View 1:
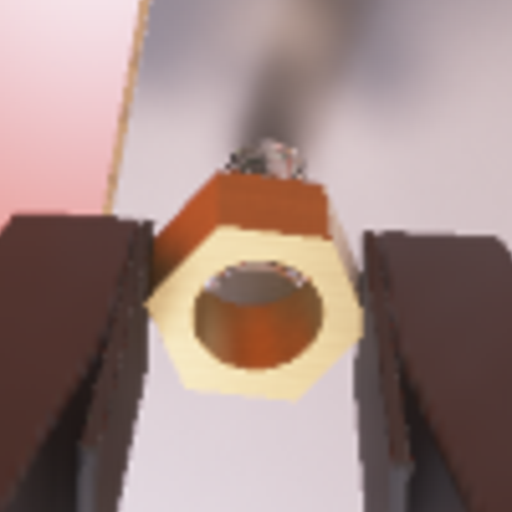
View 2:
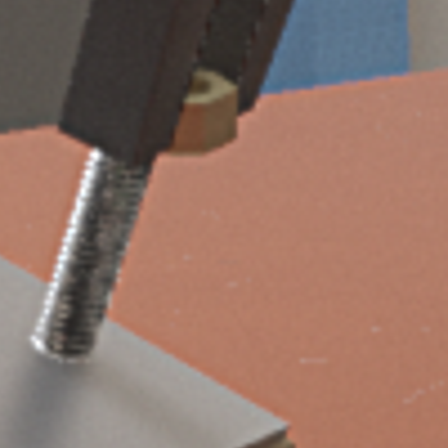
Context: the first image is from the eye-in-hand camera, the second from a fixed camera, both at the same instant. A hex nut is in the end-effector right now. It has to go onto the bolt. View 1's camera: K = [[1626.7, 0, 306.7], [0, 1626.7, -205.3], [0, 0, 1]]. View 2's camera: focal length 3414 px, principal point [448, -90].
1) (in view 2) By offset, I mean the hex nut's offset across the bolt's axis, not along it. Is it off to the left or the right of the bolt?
right
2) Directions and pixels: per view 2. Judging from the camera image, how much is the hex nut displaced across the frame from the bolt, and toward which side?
5.2 mm toward the right
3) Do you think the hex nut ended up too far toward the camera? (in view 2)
Yes
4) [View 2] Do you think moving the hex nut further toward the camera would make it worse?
Yes
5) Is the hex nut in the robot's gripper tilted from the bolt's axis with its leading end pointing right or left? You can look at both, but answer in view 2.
right
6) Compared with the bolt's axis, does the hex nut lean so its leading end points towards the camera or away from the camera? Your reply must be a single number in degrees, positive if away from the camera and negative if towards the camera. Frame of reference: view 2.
-2
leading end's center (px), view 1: [254, 252]
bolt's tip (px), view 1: [257, 317]
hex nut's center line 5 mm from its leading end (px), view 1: [257, 298]
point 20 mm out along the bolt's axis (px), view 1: [250, 456]
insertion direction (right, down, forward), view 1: [-0.01, -0.09, 1.00]
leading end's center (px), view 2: [175, 139]
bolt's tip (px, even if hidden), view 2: [131, 136]
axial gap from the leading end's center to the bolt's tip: 2.0 mm
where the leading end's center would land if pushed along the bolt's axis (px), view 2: [170, 153]
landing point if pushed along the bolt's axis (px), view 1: [255, 242]
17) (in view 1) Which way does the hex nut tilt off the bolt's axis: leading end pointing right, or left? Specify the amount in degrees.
4° left
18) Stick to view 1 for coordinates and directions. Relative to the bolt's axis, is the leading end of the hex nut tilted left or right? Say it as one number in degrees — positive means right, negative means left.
-4
